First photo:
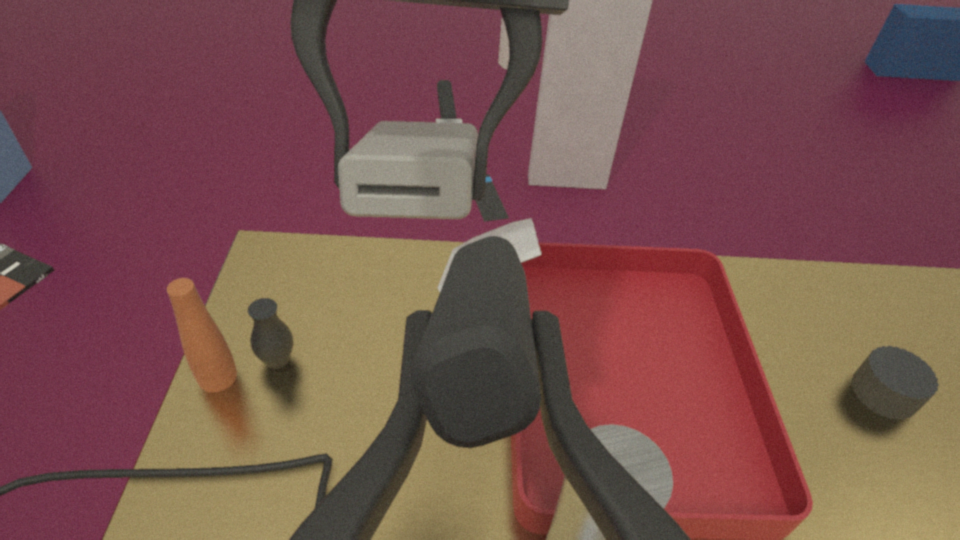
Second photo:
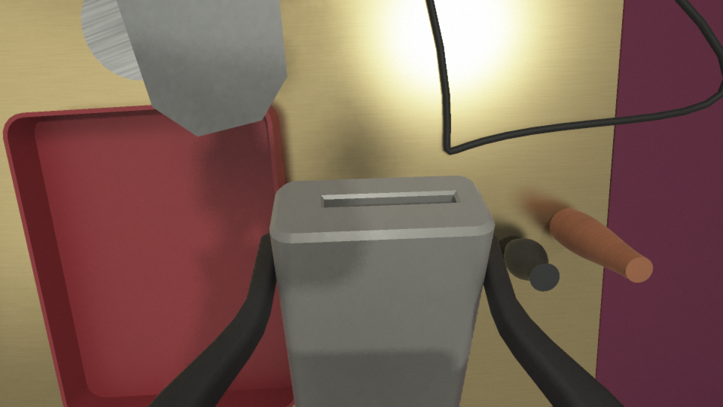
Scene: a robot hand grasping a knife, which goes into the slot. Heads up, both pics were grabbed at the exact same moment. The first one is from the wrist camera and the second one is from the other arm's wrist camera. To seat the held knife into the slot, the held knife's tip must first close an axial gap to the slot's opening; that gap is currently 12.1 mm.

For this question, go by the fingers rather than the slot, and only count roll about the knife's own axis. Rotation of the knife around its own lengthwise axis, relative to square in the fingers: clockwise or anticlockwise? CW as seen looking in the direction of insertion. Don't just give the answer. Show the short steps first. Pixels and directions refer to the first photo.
Across its leading end, its midline runs from x=474, y=238 to x=512, y=223
Square in the fingers, that would run from x=472, y=230 to x=514, y=231
So it's rolled about 23° anticlockwise
So: Anticlockwise

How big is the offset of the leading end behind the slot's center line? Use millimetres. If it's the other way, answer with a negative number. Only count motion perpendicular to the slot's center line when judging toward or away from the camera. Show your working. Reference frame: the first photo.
The first photo: leading end at x=493, y=231, slot at x=398, y=191
The second photo: leading end at x=230, y=127, slot at x=390, y=198
Let g be the gap along the axis, d the offset away from the first photo's camera, and s the offset to the right in the first photo
s ≈ 30.5 mm
In the first photo it looks -3.2 mm out along the axis: 0.32 g + 0.92 d - 0.24 s = -3.2
In the second photo it looks 12.2 mm out along the axis: 0.83 g + 0.55 d + 0.07 s = 12.2
Solving: g = 11.9 mm, d = 0.3 mm
So: +0.3

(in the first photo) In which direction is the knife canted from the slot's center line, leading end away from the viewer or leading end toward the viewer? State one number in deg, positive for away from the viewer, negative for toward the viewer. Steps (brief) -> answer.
If it were straight, the knife would be seen about 20° from end-on
It's seen about 10° from end-on
Its back end leans 20 - 10 = 10° toward the viewer, so its leading end points away from the viewer
So: +10

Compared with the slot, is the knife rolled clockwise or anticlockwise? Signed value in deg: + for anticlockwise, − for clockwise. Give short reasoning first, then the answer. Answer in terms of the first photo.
Across its leading end, its midline runs from x=474, y=238 to x=512, y=223
Matched to the slot, that would run from x=472, y=230 to x=514, y=232
So it's rolled about 24° anticlockwise
So: +24

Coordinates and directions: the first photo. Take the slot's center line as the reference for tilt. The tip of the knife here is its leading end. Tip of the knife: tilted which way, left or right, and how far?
3° to the right

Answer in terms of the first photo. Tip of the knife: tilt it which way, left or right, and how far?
3° to the left
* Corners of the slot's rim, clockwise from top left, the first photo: x=357, y=185, x=439, y=187, x=439, y=197, x=357, y=194
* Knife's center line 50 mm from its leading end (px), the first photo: x=488, y=272
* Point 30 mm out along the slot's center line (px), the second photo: x=396, y=37
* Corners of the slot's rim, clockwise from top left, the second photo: x=324, y=196, x=453, y=192, x=457, y=200, x=324, y=205
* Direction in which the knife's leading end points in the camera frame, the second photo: [-0.02, 0.72, 0.69]
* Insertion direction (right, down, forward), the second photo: [0.00, 0.82, 0.57]
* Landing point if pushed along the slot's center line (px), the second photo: x=239, y=182
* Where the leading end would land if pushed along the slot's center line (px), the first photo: x=493, y=218
